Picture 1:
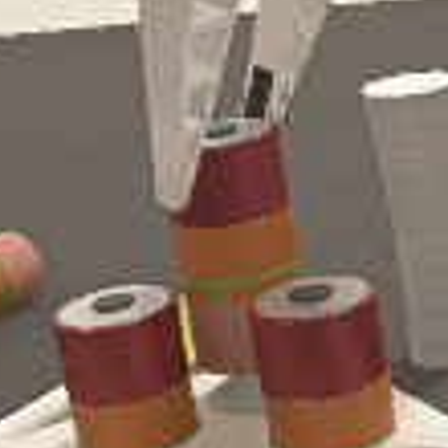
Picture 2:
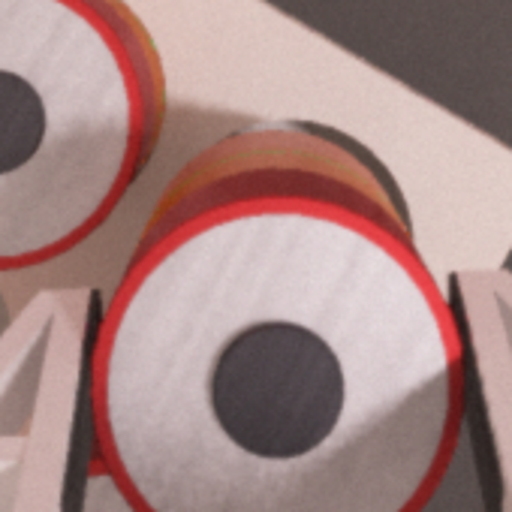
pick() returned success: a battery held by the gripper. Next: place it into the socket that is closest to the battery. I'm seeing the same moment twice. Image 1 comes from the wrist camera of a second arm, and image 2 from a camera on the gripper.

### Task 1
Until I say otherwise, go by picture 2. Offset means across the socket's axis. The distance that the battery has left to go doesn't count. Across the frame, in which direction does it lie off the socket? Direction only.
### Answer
left
